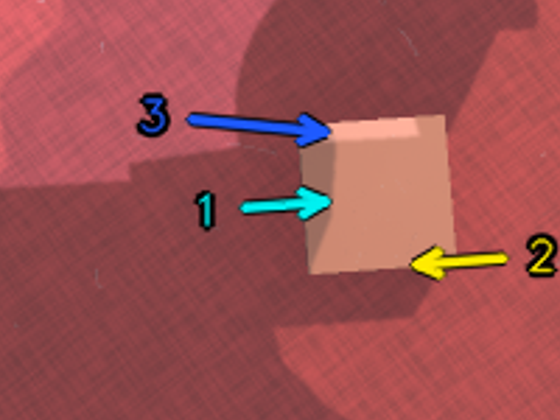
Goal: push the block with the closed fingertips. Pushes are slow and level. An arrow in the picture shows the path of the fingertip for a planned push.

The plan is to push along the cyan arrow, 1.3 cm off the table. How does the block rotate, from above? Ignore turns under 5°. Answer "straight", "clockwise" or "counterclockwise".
straight
